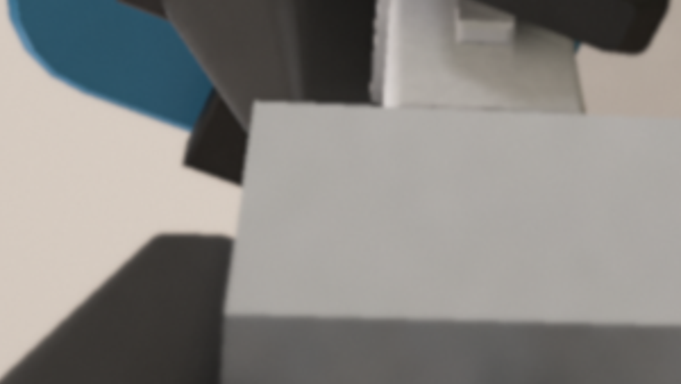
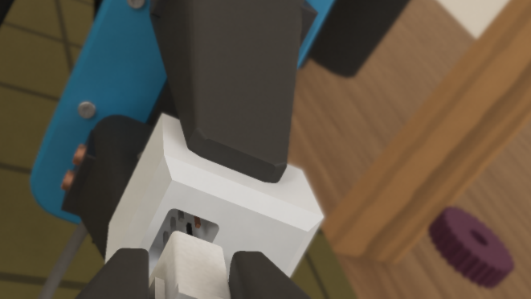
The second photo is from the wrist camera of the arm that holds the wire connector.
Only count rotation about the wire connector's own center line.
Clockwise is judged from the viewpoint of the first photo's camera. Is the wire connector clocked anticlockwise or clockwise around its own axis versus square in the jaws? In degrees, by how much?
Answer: anticlockwise, 20°
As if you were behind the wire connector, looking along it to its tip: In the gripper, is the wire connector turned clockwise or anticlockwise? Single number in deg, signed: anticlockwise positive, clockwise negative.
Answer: -20
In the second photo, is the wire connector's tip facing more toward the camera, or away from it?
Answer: away
